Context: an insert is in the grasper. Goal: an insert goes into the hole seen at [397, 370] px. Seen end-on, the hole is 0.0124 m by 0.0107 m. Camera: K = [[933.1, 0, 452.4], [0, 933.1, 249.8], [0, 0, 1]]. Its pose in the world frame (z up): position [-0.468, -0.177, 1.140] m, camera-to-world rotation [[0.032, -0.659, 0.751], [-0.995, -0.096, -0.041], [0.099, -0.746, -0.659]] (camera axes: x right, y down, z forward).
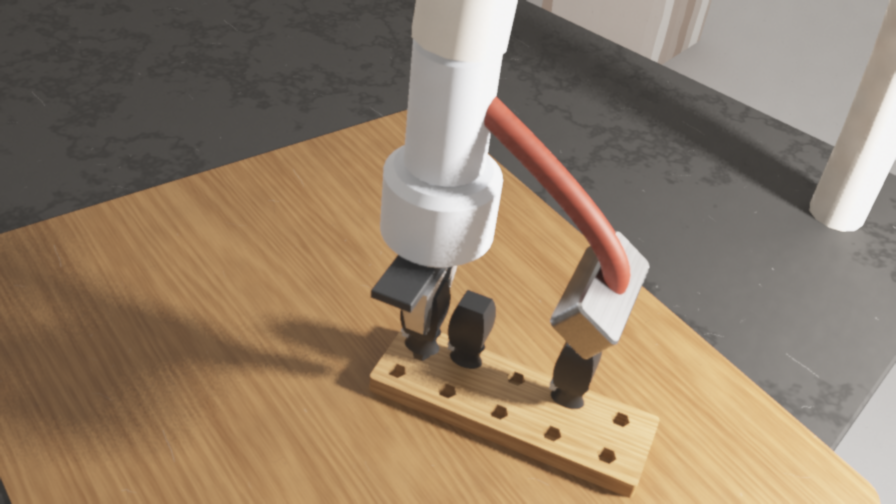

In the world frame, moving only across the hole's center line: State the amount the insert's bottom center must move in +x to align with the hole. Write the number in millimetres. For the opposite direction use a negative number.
2.5

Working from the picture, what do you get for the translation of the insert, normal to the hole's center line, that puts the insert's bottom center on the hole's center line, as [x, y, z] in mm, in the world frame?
[2.5, 13.7, 0.0]

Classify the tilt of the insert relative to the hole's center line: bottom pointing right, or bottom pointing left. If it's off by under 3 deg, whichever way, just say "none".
none

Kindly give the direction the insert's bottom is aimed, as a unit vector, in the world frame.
[0.03, -0.01, -1.00]

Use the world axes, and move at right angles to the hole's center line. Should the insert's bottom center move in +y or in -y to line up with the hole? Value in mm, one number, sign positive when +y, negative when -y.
13.7

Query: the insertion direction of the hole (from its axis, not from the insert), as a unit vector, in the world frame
[0.00, 0.00, -1.00]
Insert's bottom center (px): [420, 354]
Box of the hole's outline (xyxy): [388, 363, 405, 377]
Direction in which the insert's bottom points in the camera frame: [-0.09, 0.73, 0.68]
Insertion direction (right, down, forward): [-0.10, 0.75, 0.66]
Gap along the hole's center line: 19.7 mm
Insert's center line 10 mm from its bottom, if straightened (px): [422, 343]
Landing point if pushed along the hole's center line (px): [418, 375]
